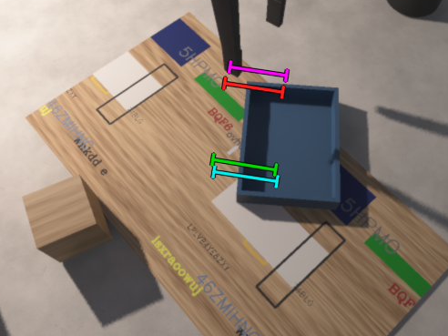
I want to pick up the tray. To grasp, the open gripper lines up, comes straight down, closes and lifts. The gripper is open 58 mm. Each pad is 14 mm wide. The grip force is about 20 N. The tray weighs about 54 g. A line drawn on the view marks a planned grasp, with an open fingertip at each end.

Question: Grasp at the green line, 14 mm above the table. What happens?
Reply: It's held firmly, and lifts cleanly.
